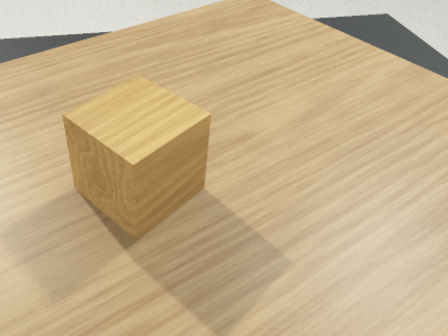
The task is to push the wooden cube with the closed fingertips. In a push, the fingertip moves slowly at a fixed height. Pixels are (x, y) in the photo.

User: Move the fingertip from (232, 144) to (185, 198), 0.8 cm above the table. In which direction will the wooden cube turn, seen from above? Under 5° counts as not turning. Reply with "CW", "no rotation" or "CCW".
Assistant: CW
